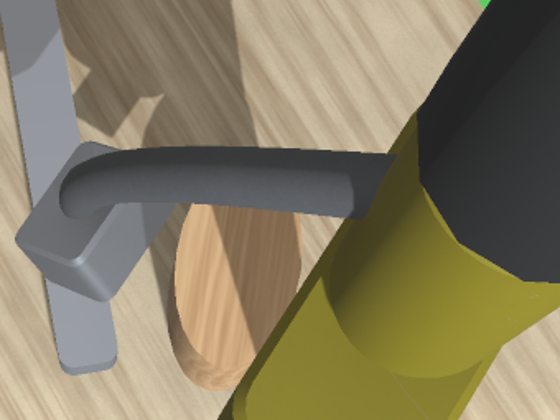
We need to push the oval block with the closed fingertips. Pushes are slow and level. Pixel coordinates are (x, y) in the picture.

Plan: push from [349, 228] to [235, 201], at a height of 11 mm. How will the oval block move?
It slides, and turns counterclockwise by about 30° (seen from above).
